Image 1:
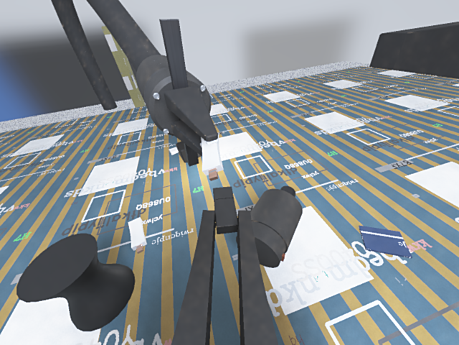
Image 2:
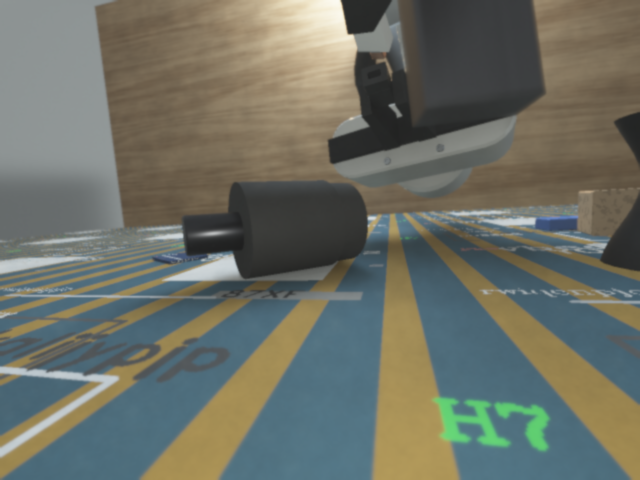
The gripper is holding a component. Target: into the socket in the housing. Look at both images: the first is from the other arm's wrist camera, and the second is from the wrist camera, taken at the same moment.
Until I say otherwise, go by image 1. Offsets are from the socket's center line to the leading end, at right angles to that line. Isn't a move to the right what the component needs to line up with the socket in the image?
Yes
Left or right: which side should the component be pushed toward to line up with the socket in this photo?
right
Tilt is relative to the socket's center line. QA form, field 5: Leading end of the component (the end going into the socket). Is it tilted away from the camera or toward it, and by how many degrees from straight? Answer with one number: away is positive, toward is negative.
5.0°
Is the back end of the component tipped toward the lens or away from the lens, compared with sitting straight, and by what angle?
Toward the lens, 5.0°
